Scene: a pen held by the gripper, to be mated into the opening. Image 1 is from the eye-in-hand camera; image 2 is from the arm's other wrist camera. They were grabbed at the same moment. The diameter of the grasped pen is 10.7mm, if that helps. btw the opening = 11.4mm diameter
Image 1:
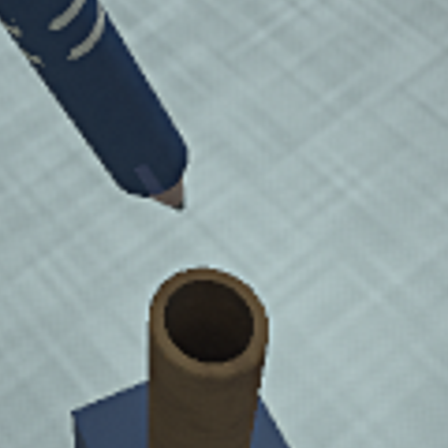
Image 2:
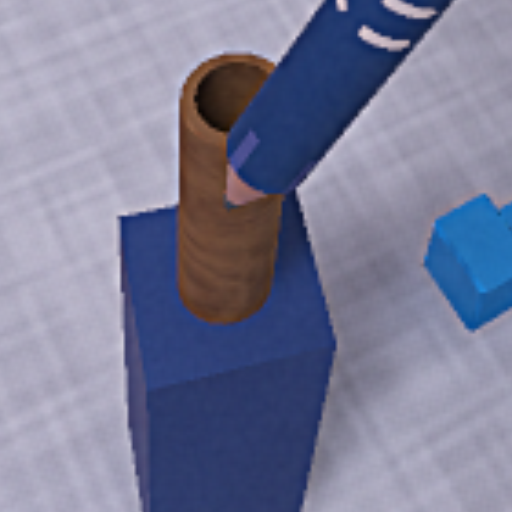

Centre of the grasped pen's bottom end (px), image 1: (180, 207)
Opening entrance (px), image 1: (208, 320)
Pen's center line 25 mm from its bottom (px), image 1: (121, 118)
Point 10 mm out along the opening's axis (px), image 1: (211, 285)
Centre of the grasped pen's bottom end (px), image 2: (228, 205)
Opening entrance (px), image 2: (237, 97)
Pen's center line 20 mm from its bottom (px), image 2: (287, 129)
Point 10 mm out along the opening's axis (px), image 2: (240, 54)
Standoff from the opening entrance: 0.3 mm
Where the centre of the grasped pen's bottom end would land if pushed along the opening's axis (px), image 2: (228, 207)
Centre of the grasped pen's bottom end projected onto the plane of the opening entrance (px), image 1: (180, 209)

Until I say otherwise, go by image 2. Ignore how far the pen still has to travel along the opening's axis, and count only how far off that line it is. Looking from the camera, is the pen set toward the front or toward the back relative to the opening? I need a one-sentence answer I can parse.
It is set toward the front.

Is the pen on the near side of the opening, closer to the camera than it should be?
Yes

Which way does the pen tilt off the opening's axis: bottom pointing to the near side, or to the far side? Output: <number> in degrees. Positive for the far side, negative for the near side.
1.3

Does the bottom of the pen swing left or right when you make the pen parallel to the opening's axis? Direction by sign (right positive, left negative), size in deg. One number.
18.0

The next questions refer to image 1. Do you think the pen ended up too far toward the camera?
No
